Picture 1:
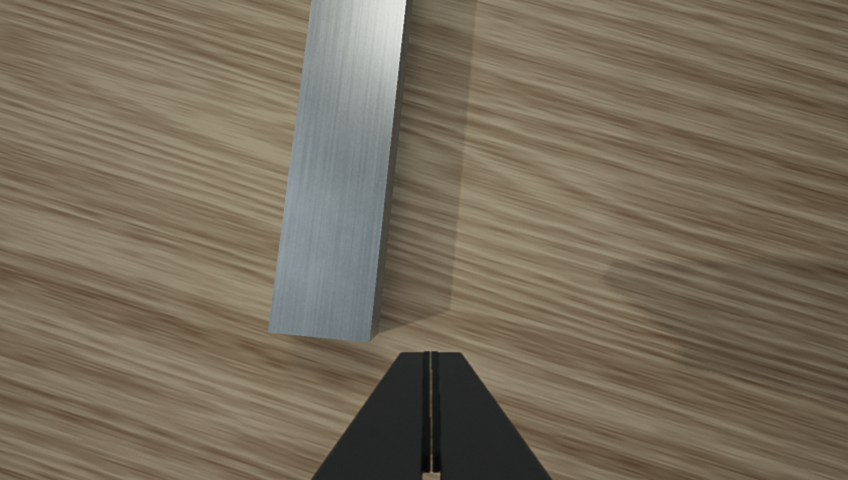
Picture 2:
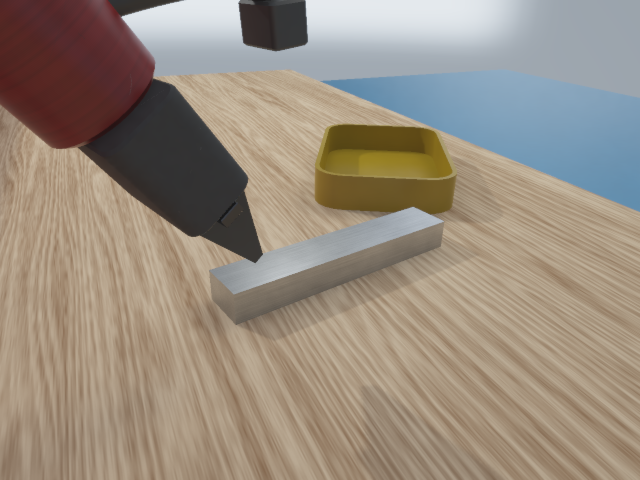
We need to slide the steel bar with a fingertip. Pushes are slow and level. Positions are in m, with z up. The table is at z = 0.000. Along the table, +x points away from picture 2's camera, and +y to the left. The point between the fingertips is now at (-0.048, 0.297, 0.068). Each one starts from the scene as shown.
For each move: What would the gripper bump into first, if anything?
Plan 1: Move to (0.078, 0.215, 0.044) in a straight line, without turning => Nothing
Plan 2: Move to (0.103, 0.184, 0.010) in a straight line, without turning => The steel bar
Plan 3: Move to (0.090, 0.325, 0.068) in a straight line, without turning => Nothing
